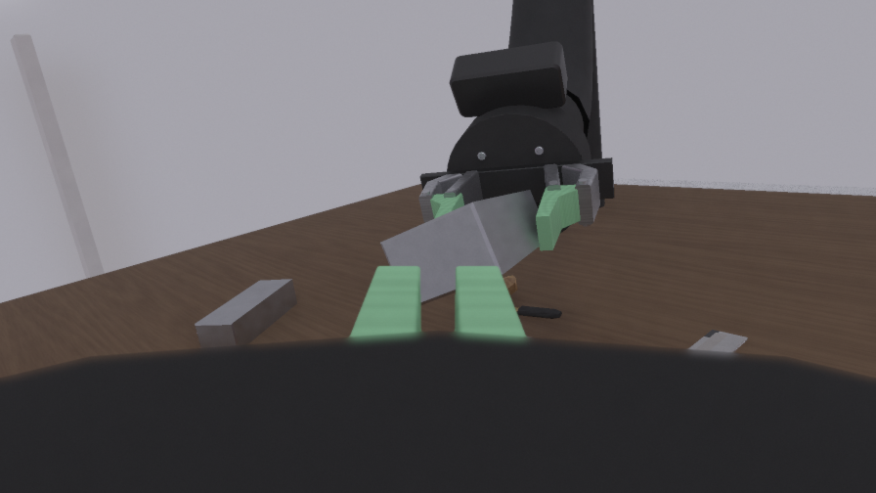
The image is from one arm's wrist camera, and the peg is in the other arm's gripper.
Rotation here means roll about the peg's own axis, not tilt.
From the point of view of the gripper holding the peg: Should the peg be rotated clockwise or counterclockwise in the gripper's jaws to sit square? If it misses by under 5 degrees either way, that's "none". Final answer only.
counterclockwise
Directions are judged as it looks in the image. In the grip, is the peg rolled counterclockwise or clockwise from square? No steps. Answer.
counterclockwise
